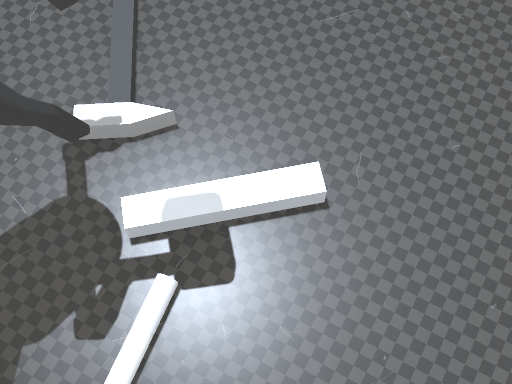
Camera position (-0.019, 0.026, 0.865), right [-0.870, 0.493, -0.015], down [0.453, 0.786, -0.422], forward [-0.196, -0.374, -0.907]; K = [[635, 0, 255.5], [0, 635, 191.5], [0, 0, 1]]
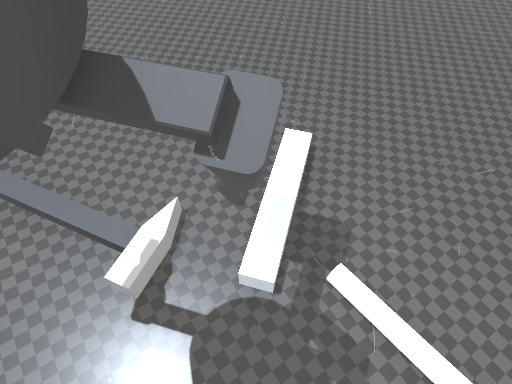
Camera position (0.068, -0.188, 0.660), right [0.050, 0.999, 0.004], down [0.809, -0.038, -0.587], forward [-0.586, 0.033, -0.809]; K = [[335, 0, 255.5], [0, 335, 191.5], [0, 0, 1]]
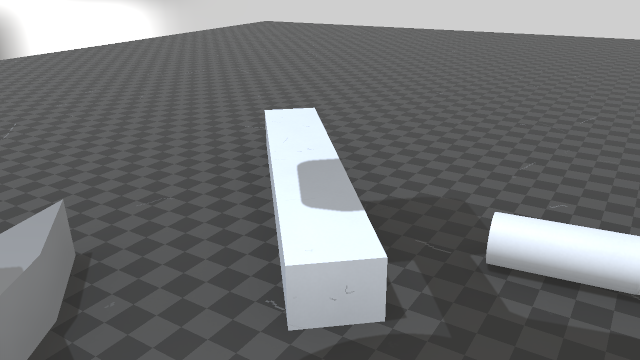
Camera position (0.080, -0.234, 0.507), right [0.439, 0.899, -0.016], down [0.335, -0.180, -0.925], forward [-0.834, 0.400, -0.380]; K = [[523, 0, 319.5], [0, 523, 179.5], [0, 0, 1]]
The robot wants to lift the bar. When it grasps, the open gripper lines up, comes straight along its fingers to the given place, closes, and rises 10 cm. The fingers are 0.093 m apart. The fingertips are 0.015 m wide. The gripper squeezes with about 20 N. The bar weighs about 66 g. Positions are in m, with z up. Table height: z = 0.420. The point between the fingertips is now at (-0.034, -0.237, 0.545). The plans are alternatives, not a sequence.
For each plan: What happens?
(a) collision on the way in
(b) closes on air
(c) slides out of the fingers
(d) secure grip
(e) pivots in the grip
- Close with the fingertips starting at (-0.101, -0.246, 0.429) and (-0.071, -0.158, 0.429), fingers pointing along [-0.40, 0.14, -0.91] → a
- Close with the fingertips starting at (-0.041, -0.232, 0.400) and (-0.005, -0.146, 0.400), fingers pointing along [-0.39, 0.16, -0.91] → a
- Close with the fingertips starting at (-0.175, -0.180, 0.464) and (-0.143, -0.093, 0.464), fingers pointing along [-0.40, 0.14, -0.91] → b
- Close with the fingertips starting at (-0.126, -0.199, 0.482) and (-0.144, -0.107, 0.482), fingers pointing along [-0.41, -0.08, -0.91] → b
